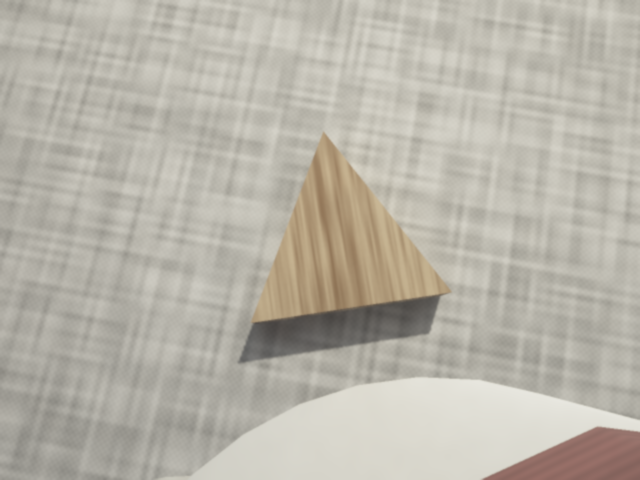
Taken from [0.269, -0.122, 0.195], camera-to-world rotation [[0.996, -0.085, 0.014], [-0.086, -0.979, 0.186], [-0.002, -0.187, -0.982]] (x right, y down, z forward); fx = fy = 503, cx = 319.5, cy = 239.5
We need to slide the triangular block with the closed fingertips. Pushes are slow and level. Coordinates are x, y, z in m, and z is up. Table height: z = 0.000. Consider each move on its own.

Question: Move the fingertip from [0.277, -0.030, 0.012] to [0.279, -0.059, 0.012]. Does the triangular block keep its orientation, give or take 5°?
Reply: Yes

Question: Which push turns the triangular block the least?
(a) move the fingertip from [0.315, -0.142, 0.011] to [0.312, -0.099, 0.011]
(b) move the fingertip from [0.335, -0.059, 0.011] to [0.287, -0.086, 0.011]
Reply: (b)
